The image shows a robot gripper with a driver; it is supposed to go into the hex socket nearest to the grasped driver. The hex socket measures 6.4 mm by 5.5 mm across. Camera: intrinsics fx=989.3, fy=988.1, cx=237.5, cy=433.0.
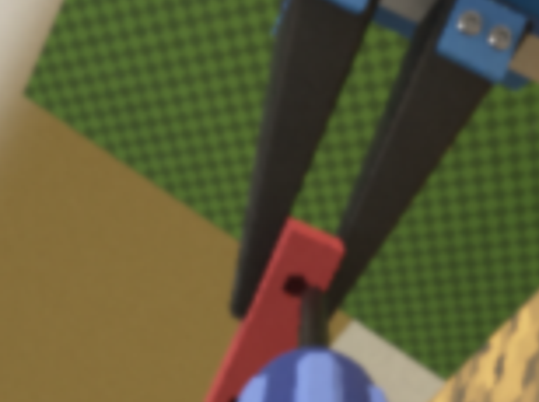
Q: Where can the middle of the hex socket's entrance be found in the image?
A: (296, 287)
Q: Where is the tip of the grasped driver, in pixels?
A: (314, 297)
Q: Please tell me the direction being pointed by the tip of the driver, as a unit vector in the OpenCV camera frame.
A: [0.07, -0.32, 0.95]
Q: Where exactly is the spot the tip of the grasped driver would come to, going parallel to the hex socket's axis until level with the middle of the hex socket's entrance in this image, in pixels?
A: (312, 290)
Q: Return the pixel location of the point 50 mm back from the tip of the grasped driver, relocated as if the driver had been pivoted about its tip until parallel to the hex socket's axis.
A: (329, 361)
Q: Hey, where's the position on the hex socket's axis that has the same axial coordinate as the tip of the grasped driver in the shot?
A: (297, 293)
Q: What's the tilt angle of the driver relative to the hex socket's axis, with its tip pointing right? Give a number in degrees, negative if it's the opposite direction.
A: 3
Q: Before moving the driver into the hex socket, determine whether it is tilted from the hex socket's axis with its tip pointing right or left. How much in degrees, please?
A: right, 3°
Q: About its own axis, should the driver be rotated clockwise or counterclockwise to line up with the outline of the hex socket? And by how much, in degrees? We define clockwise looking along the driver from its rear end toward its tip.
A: Can't tell exactly from this view: somewhere between 21° clockwise and 11° counterclockwise. A closer look or another angle would help.
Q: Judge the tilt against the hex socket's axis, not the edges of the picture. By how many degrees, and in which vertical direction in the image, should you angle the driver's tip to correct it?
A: 2° up
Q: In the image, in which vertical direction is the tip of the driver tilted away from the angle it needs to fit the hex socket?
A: Down
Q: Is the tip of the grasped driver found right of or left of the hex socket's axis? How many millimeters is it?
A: right, 4 mm
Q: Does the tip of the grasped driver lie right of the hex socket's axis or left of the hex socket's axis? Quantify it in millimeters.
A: right, 4 mm
